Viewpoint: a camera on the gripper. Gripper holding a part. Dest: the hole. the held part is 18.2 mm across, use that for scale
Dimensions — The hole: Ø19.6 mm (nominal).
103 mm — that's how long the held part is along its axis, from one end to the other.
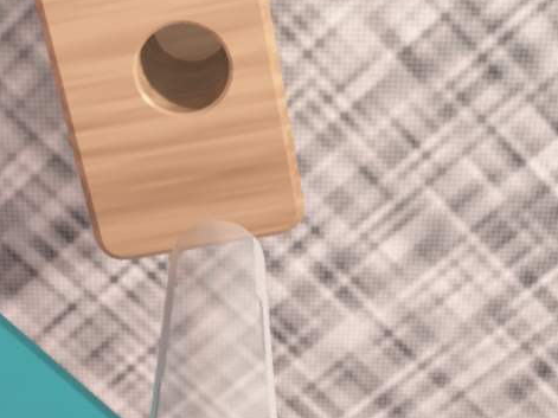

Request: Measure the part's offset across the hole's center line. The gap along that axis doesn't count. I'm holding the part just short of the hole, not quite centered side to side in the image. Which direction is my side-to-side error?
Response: Rightward.
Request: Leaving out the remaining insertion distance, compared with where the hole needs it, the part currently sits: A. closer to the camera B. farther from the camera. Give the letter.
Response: B
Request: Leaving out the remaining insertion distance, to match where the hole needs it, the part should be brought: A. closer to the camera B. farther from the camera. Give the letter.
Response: A
